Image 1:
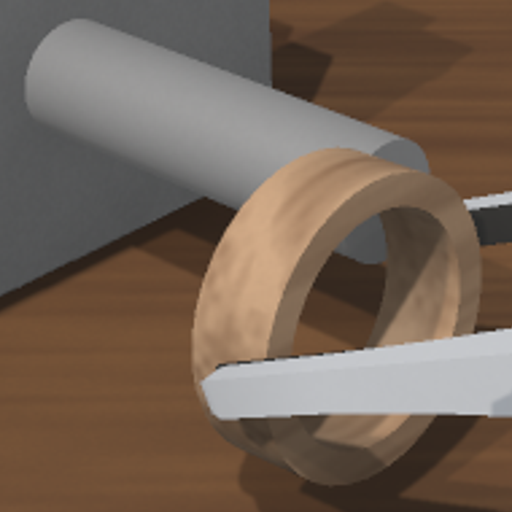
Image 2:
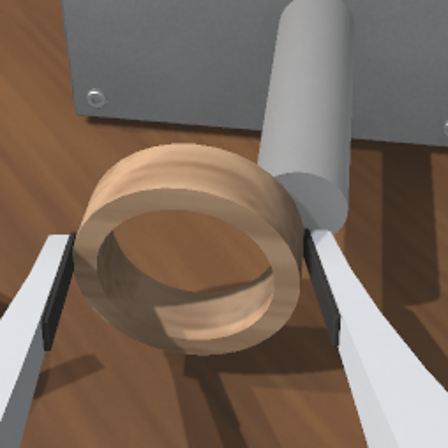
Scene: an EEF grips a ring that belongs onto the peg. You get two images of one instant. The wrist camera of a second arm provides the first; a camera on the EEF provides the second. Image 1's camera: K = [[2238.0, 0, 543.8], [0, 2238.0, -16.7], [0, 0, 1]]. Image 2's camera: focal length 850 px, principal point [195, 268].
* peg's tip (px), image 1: [387, 201]
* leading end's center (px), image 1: [305, 300]
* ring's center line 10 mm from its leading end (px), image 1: [377, 328]
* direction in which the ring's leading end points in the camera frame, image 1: [-0.79, -0.20, 0.58]
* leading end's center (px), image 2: [195, 232]
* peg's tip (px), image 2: [298, 209]
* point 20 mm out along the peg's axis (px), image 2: [288, 313]
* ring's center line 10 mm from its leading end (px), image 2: [184, 278]
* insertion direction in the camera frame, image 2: [0.15, -0.71, 0.68]
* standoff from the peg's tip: 2.0 mm
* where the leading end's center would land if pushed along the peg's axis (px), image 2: [197, 223]
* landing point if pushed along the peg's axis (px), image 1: [291, 293]

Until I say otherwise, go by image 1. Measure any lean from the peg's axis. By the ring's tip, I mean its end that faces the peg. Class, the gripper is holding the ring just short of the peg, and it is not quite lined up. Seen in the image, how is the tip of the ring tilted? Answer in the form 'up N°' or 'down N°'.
down 2°

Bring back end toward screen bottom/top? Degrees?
Toward screen bottom, 2°

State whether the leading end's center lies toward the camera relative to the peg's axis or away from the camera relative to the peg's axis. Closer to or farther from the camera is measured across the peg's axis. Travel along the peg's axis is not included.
toward

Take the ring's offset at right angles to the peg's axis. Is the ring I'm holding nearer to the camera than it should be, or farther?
It's nearer than it should be.

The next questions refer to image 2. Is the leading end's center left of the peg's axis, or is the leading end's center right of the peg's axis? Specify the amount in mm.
14.6 mm left

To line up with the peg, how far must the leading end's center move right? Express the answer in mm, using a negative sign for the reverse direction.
14.6
